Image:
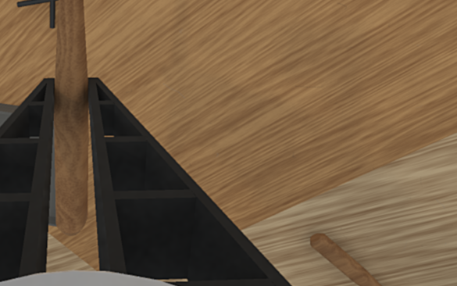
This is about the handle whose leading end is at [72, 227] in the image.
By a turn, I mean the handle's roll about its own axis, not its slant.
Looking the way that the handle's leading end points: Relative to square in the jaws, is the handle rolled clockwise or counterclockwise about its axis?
clockwise
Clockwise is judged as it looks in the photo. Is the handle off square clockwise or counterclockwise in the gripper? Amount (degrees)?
clockwise, 17 deg
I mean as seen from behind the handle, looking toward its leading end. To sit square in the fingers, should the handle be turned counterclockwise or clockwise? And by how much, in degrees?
counterclockwise, 17 deg
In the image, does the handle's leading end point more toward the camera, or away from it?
away
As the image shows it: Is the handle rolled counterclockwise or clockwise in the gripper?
clockwise
